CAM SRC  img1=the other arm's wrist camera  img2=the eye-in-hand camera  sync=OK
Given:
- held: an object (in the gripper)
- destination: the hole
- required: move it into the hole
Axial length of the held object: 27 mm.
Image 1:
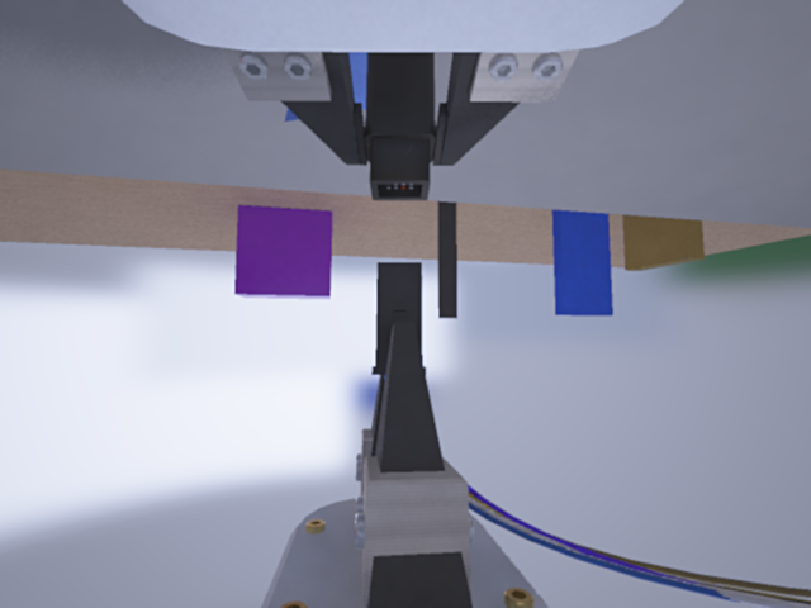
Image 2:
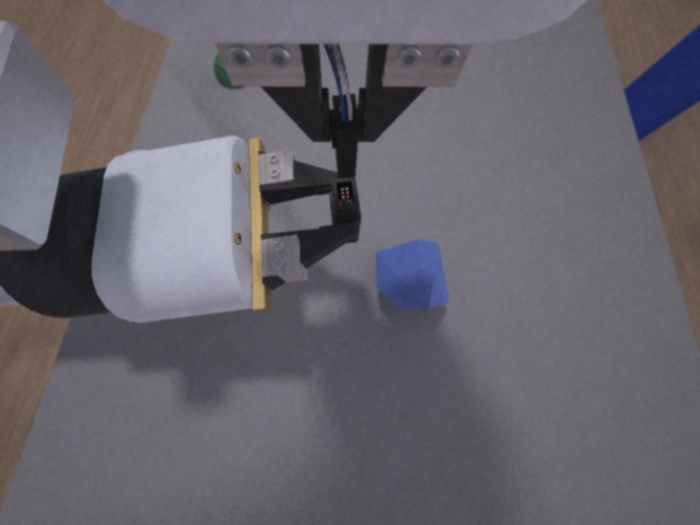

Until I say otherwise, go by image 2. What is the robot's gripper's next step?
It's lined up and straight, so slide it straight in.
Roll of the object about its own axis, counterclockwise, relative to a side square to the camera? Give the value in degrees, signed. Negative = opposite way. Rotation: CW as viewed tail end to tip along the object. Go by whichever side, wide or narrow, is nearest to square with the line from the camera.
7
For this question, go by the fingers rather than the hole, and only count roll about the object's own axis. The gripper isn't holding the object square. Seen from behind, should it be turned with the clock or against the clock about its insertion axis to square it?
It should be turned with the clock.
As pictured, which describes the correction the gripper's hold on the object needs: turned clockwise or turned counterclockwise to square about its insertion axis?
It needs to be turned clockwise.
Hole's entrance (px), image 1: (399, 191)
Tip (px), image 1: (399, 265)
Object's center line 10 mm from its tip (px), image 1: (399, 304)
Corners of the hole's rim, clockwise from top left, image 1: (377, 184), (422, 184), (421, 197), (378, 197)
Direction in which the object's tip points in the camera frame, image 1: [0.01, -0.98, 0.20]
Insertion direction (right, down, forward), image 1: [0.01, -0.98, 0.20]
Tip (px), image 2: (345, 165)
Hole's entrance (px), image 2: (345, 193)
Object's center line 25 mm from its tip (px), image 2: (345, 116)
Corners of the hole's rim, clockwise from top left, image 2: (336, 182), (351, 180), (354, 204), (338, 205)
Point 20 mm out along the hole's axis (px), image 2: (345, 166)
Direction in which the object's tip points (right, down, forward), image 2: [0.00, 0.31, 0.95]
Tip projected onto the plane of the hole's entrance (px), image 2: (344, 193)
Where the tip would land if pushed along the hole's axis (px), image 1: (400, 190)
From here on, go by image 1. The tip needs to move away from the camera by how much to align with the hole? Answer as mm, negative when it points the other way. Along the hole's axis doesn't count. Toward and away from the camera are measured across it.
0.2
